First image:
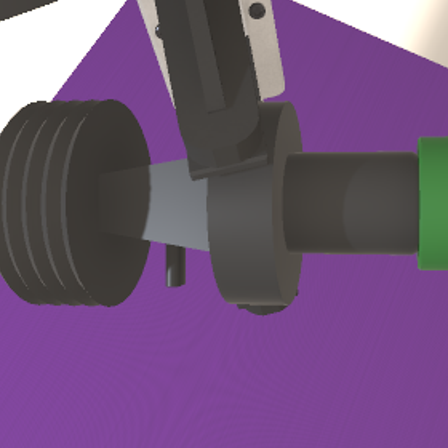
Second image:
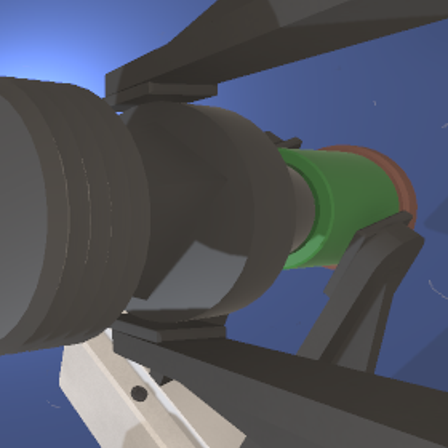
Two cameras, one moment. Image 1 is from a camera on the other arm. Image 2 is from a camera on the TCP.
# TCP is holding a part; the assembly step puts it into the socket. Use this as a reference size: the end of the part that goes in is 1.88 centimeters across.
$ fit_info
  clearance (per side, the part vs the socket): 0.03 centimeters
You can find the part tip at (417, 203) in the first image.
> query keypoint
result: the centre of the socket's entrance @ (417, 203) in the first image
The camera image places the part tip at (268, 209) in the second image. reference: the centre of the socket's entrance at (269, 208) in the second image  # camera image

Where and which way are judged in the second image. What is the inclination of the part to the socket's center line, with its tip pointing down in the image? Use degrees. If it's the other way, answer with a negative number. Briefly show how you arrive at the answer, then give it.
Tip at (268, 209)
50 mm back along its center line: (80, 212)
If it were straight, that would be at (80, 213)
The difference has a component of 0.2 px up in the image
At about 6.34 px/mm, that's 0.2 / 6.34 = 0.0 mm
Its rear end leans asin(0.0 / 50) = 0° that way
Answer: 0
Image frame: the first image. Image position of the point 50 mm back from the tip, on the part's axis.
(151, 202)
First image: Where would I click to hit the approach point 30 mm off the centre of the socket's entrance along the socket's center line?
(255, 202)
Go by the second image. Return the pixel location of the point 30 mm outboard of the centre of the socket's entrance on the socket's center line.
(166, 210)
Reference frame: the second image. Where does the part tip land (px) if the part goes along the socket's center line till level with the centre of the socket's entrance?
(269, 209)
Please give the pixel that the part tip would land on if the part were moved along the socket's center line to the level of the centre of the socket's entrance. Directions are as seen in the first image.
(417, 203)
